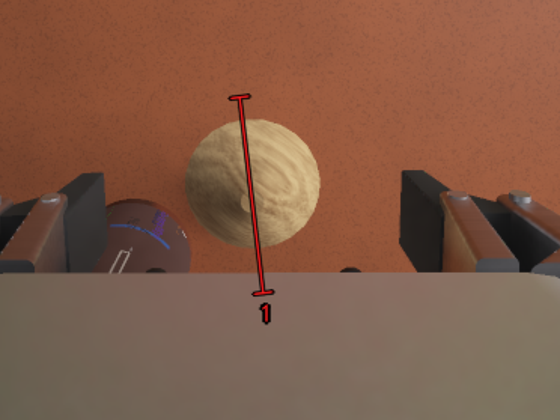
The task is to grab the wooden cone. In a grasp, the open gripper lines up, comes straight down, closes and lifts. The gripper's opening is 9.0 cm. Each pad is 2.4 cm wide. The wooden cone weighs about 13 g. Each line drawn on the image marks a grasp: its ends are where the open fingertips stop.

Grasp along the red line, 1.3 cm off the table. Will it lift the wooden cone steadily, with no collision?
No
